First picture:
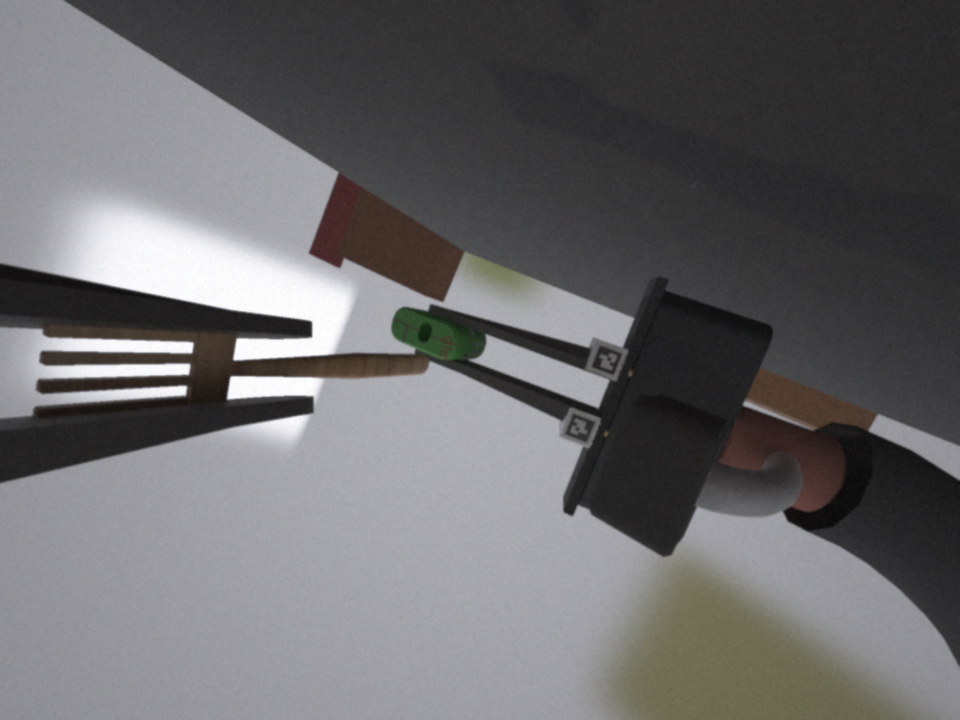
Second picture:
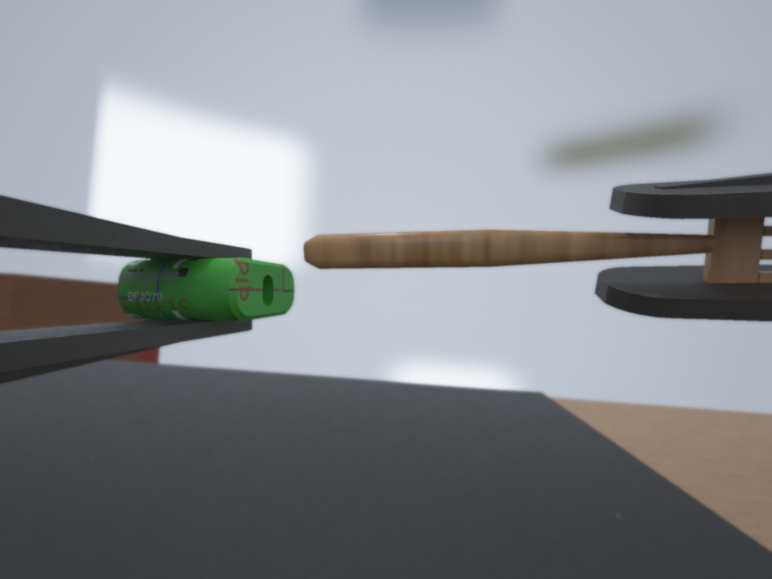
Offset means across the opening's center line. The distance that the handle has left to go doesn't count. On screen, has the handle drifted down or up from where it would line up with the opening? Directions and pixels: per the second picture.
Up

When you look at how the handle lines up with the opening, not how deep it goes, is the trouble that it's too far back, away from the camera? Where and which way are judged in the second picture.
No

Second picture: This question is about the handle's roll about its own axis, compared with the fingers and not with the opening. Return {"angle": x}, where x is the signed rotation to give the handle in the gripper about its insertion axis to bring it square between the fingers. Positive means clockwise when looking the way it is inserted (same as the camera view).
{"angle": -14}

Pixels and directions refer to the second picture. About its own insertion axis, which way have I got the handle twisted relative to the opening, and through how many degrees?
Counterclockwise, through 8 degrees.

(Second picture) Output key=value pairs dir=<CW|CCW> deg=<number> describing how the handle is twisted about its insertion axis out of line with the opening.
dir=CCW deg=8
